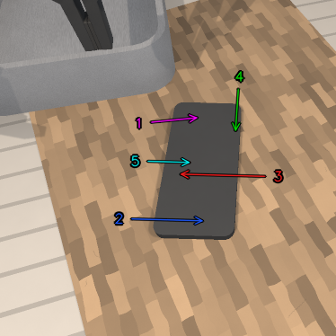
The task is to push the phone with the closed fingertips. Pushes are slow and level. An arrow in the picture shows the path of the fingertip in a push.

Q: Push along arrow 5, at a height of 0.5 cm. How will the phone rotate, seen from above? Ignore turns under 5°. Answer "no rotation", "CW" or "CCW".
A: no rotation
